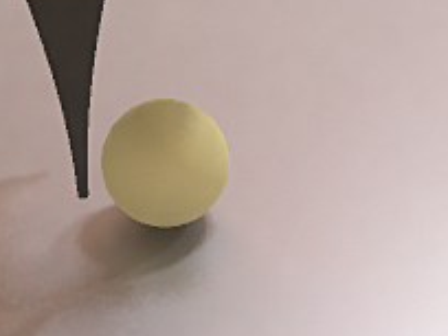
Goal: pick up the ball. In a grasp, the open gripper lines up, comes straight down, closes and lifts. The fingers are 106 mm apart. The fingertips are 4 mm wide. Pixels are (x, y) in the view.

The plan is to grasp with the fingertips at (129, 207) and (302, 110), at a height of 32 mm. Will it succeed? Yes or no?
No
